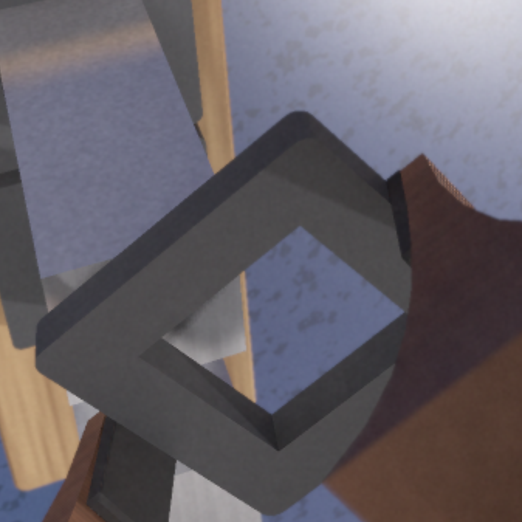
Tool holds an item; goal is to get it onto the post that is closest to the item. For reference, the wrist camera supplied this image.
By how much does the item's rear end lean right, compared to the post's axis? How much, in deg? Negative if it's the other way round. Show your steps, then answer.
Leading end at (280, 309)
10 mm back along its center line: (297, 385)
If it were straight, that would be at (314, 388)
The difference has a component of 14.8 px left
At about 10.47 px/mm, that's 14.8 / 10.47 = 1.4 mm
Its rear end leans asin(1.4 / 10) = 8° that way, so its leading end points right
Answer: -8
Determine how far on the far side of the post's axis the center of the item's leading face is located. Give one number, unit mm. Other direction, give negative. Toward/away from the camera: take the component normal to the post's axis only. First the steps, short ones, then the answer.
Leading end at (280, 309), post at (150, 317)
Gap along the axis ≈ 6.8 mm
Pushed straight on, it lands at (260, 262)
Its miss has a component of 8.3 px to the near side
Scale that way ≈ 6.17 px/mm
Offset = 8.3 / 6.17 = 1.3 mm
Answer: -1.3
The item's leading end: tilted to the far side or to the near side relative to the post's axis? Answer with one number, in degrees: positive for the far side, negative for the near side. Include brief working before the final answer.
Leading end at (280, 309)
10 mm back along its center line: (297, 385)
If it were straight, that would be at (314, 388)
The difference has a component of 8.0 px to the near side
At about 6.29 px/mm, that's 8.0 / 6.29 = 1.3 mm
Its rear end leans asin(1.3 / 10) = 7° that way, so its leading end points to the far side
Answer: 7
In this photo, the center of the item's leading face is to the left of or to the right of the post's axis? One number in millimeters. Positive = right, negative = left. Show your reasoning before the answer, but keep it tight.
Leading end at (280, 309), post at (150, 317)
Gap along the axis ≈ 6.8 mm
Pushed straight on, it lands at (260, 262)
Its miss has a component of 122.2 px right
Scale that way ≈ 9.37 px/mm
Offset = 122.2 / 9.37 = 13.0 mm
Answer: 13.0
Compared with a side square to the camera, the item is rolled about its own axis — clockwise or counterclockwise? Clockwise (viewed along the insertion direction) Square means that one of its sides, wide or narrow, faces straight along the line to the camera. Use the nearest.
counterclockwise
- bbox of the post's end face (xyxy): [40, 223, 246, 405]
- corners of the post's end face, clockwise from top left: (40, 278), (235, 223), (246, 350), (69, 405)
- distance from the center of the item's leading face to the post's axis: 13.1 mm
